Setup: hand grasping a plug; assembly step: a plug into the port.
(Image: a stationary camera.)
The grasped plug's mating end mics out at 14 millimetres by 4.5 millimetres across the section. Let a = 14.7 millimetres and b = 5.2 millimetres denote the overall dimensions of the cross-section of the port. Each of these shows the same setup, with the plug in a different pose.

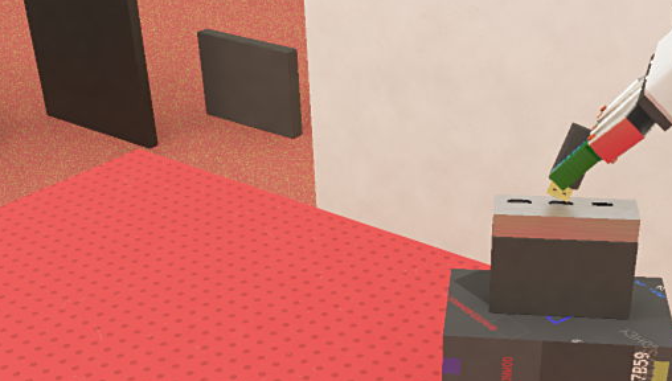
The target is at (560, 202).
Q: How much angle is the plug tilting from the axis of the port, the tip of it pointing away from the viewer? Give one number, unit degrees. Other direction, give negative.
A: -9
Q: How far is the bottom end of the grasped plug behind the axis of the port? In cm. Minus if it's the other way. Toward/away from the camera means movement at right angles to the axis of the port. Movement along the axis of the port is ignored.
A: 0.0
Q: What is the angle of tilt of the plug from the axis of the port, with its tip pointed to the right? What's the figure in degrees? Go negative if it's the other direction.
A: -19
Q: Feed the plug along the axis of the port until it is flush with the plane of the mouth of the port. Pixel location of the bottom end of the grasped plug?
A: (556, 202)
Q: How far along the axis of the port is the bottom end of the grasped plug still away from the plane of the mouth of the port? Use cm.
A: 0.4 cm

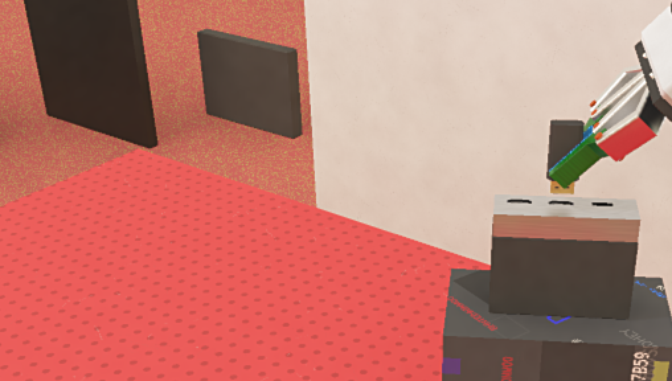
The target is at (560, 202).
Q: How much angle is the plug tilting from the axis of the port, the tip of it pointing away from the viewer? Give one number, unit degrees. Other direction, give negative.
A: 0
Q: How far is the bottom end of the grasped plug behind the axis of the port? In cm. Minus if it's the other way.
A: 0.0
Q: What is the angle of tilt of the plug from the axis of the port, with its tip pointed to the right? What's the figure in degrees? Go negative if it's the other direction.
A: 0
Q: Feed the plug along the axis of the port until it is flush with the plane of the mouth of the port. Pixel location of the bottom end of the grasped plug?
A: (560, 202)
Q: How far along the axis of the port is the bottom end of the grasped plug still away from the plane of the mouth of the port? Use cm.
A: 0.7 cm

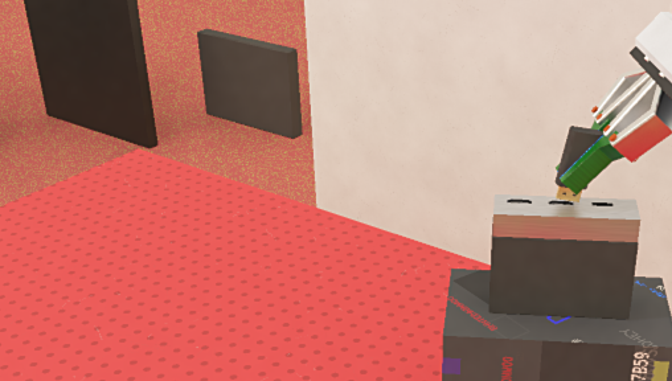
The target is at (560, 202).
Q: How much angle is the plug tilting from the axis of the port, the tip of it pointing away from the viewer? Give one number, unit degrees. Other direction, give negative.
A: -2
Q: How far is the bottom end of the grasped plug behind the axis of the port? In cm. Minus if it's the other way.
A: -0.1
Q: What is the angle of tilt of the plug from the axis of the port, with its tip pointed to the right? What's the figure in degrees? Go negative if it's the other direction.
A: -10
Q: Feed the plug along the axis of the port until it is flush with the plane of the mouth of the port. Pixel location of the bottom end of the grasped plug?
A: (566, 203)
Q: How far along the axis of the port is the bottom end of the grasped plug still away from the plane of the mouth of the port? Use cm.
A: 0.3 cm

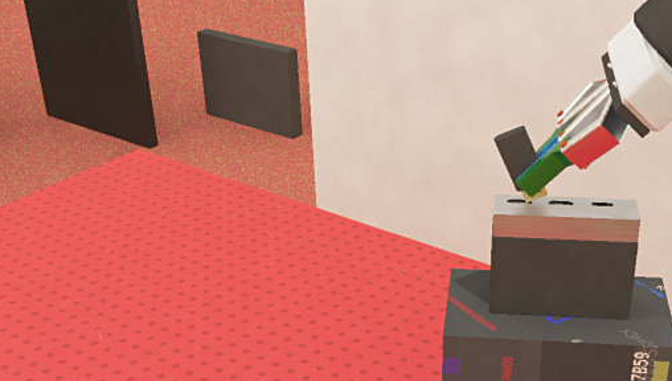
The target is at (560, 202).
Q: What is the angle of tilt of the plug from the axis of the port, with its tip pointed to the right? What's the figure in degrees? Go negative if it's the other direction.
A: 25
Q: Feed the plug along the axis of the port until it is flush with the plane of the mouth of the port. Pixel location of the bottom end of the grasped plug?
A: (536, 202)
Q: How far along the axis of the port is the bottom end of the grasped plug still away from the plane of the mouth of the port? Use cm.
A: 0.3 cm

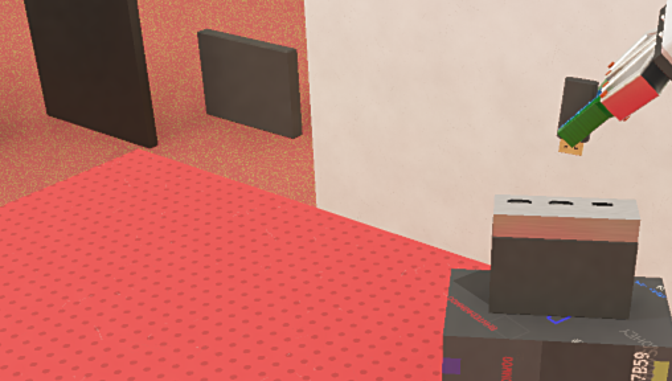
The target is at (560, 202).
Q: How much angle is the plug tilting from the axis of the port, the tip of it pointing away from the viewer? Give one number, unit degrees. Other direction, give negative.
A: -3
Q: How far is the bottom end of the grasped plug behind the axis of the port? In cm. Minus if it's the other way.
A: 1.0
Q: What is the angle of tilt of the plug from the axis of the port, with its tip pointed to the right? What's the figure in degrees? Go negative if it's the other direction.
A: -4
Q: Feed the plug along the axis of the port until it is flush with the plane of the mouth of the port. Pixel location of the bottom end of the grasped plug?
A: (566, 195)
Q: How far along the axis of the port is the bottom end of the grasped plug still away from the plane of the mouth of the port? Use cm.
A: 2.8 cm

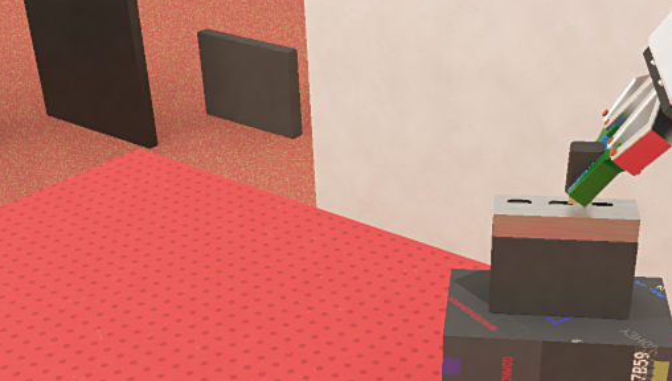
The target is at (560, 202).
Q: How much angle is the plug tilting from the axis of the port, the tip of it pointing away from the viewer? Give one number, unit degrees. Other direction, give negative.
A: 20
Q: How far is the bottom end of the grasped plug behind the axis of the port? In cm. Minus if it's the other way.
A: -0.2
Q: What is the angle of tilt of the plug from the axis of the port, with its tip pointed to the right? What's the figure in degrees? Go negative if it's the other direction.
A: -2
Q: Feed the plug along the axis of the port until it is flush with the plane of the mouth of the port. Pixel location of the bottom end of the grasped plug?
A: (579, 205)
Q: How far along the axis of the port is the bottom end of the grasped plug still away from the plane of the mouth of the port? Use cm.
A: 0.3 cm

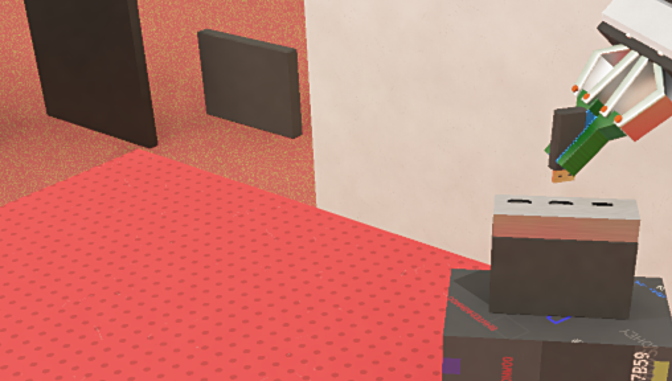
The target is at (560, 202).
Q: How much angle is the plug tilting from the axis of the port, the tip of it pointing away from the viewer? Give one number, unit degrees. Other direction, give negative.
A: 1
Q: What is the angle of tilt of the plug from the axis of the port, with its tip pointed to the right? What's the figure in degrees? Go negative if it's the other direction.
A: -2
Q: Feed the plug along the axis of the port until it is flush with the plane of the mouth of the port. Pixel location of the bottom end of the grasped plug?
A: (560, 202)
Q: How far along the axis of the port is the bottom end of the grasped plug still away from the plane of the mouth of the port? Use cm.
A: 1.5 cm

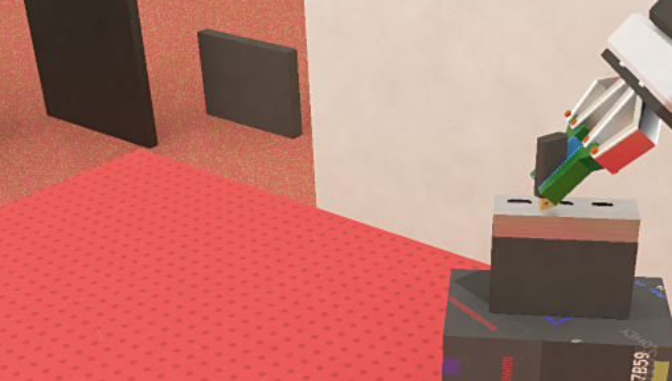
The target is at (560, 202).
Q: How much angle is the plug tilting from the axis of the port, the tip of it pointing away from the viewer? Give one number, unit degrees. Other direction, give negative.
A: 0
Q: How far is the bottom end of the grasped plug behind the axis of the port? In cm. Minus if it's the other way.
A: -1.3
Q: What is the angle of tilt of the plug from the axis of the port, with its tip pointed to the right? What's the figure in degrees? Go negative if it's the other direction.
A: 0
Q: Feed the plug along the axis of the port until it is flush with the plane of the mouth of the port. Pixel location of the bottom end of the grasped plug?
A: (547, 211)
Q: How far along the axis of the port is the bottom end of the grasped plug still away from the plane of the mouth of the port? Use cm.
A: 0.3 cm
